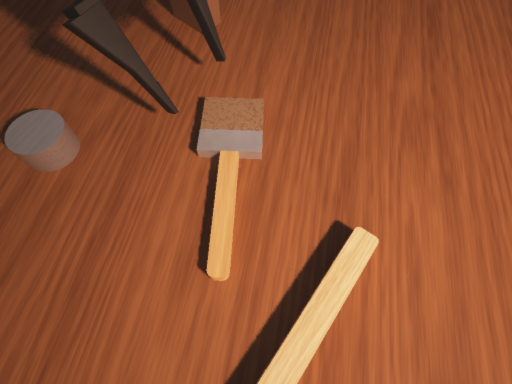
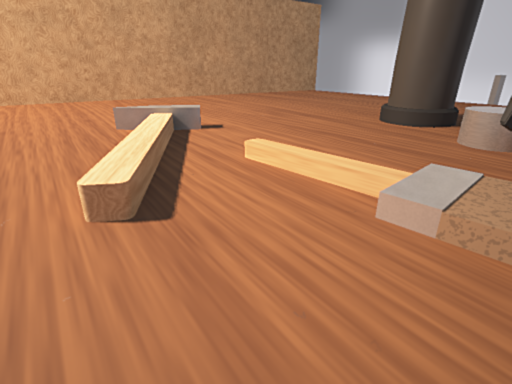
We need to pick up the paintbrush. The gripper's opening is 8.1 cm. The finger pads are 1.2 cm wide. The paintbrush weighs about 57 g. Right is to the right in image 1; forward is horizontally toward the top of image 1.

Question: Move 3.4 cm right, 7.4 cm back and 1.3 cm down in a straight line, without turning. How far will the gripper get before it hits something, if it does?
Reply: All the way
